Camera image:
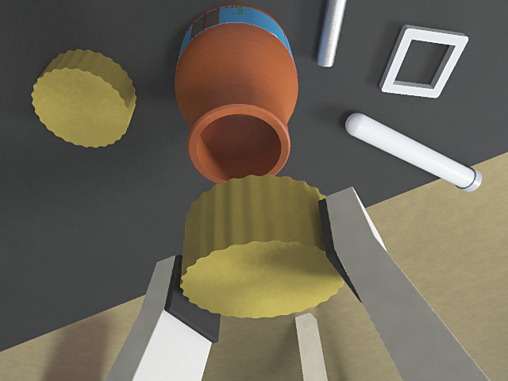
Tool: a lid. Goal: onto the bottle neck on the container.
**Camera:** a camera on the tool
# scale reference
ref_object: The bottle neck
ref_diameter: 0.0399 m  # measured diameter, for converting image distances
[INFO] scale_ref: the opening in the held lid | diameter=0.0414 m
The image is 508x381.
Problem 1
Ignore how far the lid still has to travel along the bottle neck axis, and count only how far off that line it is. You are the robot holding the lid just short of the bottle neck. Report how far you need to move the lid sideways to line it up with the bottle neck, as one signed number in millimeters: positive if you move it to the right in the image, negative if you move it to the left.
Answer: -5.7 mm
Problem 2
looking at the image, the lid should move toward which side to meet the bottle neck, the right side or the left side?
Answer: the left side
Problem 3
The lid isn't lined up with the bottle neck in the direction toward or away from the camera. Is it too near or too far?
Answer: Too far
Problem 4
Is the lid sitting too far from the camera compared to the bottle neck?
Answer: Yes
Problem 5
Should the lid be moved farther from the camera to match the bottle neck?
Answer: No
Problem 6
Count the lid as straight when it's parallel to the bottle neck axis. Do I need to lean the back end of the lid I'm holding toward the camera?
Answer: Yes.
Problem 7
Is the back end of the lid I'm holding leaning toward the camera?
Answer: No.
